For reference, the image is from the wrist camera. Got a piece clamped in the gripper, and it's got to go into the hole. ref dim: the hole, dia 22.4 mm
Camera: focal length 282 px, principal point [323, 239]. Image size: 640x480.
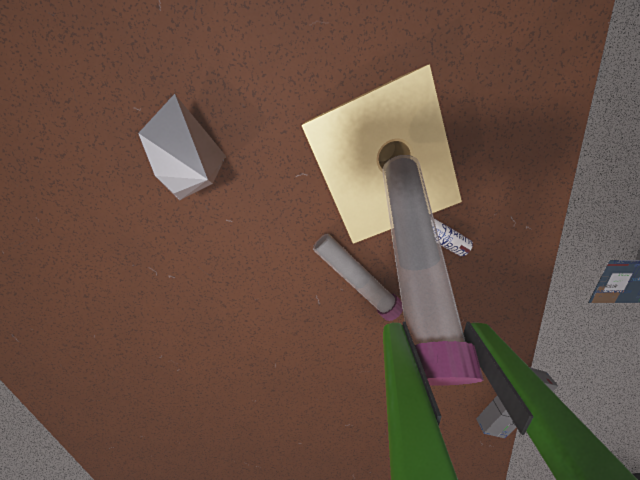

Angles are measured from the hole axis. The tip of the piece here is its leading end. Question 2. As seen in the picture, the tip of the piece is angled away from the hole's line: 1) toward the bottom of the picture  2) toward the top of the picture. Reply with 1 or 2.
2
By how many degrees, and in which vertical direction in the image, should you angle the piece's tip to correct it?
31.9° down
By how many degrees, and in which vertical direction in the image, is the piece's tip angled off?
31.9° up
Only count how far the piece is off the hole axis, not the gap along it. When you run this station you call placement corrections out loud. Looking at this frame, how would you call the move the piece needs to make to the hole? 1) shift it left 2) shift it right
2
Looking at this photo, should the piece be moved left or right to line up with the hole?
It should be moved right.
